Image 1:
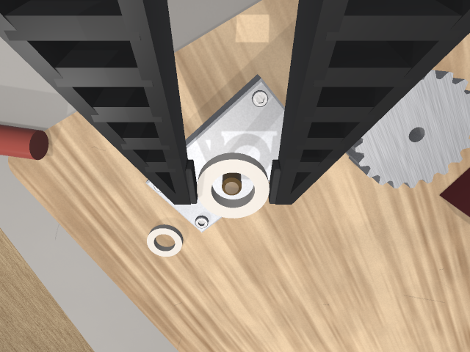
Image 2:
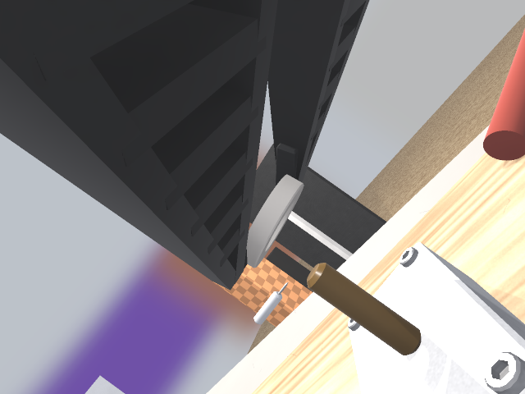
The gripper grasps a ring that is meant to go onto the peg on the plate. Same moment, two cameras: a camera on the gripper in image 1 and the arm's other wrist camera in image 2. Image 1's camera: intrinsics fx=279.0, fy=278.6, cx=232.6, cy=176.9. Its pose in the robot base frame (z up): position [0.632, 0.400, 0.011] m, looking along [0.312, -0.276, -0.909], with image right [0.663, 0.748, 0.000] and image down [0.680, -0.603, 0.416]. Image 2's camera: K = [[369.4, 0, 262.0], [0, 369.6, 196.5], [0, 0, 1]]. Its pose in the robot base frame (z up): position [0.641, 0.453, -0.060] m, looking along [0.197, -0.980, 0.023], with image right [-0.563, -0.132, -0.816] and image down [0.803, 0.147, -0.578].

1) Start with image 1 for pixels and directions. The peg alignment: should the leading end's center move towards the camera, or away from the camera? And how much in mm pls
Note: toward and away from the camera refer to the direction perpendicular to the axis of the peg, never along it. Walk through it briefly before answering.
Image 1: leading end at [233, 182], peg at [231, 188]
Image 2: leading end at [280, 226], peg at [312, 272]
Let g be the gap along the axis, d the offset away from image 1's camera, and s the offset to the right in image 1
s ≈ 0.4 mm
In image 1 it looks -1.6 mm out along the axis: 0.45 g + 0.89 d = -1.6
In image 2 it looks 11.1 mm out along the axis: 0.98 g + 0.17 d - 0.11 s = 11.1
Solving: g = 12.8 mm, d = -8.3 mm
=> Away, 8.3 mm
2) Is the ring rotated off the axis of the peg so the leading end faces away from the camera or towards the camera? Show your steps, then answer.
If it were straight, the ring would be seen about 26° from end-on
It's seen about 34° from end-on
Its back end leans 34 - 26 = 8° away from the camera, so its leading end points towards the camera
=> Towards
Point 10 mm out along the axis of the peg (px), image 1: [231, 202]
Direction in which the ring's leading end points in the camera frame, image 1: [0.00, -0.55, 0.84]
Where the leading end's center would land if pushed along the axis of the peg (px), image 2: [329, 260]
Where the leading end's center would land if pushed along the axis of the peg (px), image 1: [233, 166]
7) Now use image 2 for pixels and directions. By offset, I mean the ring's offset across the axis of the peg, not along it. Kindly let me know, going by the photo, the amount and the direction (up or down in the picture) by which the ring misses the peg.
Up, 4.2 mm
